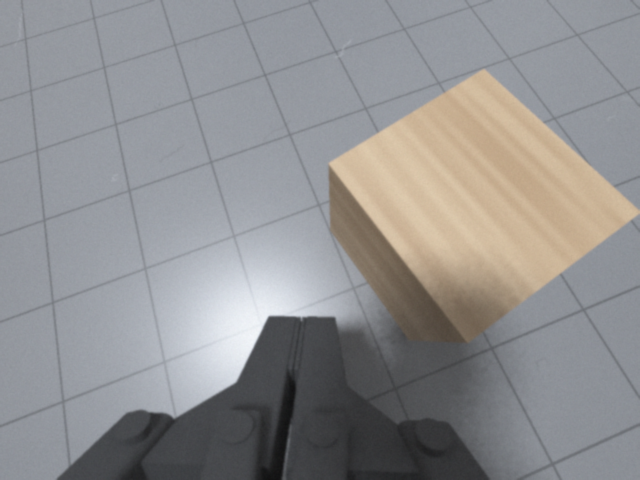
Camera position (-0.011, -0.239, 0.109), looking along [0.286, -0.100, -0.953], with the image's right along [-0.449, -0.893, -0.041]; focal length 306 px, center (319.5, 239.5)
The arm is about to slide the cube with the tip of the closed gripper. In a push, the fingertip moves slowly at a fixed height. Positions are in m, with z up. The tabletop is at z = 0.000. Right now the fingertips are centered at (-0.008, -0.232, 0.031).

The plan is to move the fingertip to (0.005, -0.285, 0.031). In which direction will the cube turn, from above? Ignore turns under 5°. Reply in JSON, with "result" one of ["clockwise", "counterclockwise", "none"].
{"result": "none"}

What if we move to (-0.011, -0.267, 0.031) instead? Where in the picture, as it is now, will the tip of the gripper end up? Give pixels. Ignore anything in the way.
(433, 287)
